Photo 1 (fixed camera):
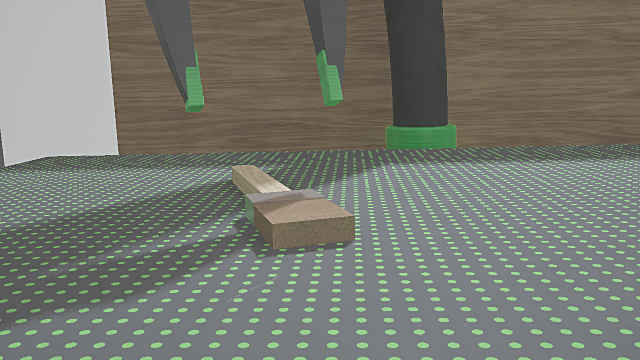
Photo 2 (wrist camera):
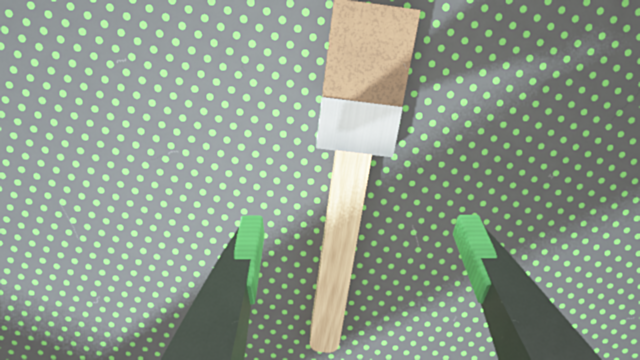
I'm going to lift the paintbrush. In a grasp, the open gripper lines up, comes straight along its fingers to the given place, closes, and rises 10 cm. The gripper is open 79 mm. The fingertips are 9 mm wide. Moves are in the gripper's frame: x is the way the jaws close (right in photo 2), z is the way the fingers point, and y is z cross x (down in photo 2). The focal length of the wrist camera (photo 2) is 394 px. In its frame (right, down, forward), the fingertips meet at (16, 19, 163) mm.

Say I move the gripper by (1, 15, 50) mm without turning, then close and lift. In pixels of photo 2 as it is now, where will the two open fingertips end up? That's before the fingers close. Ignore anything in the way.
(278, 178) and (425, 177)

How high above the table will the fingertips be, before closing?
10 mm

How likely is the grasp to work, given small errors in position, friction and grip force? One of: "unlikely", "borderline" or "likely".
likely

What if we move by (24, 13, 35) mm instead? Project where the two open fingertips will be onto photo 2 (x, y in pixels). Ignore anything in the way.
(322, 193) and (478, 192)

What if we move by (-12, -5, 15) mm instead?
(238, 193) and (420, 192)
